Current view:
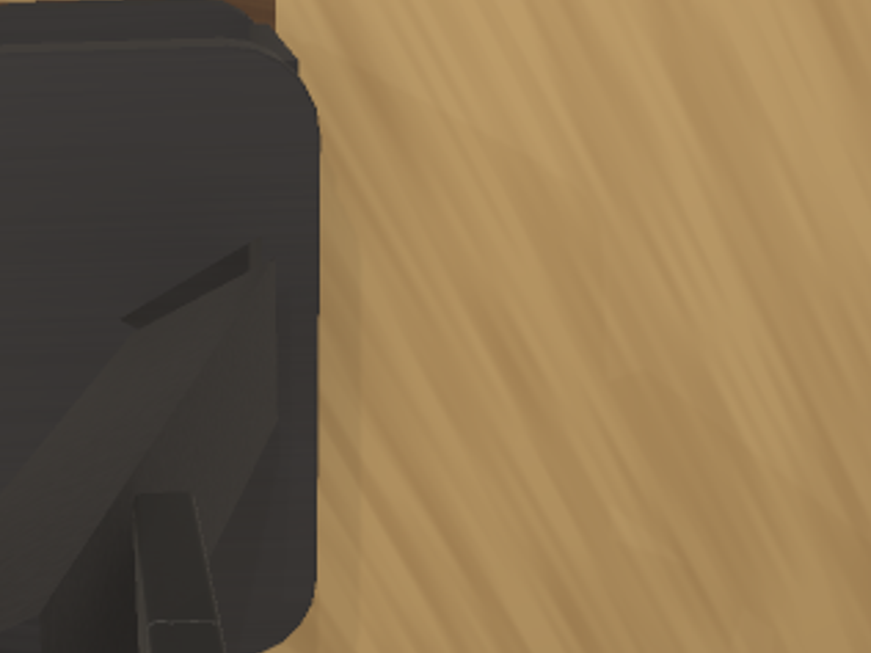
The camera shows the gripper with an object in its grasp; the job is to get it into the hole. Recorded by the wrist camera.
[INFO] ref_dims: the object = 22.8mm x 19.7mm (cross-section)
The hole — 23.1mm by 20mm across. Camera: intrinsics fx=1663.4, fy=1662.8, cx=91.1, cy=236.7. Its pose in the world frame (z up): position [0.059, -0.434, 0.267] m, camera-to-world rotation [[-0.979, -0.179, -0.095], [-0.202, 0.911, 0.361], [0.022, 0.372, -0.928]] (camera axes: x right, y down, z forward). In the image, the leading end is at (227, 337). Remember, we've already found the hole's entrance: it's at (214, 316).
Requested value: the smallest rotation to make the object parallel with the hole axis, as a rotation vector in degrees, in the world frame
[4, -17, -2]
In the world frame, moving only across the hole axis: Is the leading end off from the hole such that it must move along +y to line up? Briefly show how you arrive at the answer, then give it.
Move right ≈ -1.0 mm, along [-0.88, -0.47, -0.03]
Move farther from the camera ≈ 0.6 mm, along [-0.47, 0.88, 0.11]
y: -1.0 × -0.47 + 0.6 × 0.88 = 1.0 mm
Answer: Yes
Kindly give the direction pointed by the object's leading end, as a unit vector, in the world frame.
[-0.32, 0.03, -0.95]
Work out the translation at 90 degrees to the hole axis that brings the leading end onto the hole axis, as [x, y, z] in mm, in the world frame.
[0.6, 1.0, 0.1]
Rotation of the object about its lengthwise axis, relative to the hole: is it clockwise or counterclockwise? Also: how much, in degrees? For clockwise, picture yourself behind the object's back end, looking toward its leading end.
Counterclockwise, 1 deg
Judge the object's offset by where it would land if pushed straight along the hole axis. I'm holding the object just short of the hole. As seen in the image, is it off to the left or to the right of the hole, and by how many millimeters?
To the right, 1.0 mm
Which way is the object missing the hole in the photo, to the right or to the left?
It's missing it to the right.
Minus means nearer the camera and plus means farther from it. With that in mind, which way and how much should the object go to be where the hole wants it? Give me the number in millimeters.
+0.6 mm
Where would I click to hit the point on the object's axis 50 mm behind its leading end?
(129, 488)
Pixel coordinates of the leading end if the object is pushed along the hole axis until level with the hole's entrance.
(219, 310)
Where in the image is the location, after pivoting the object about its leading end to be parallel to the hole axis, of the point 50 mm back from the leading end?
(274, 493)
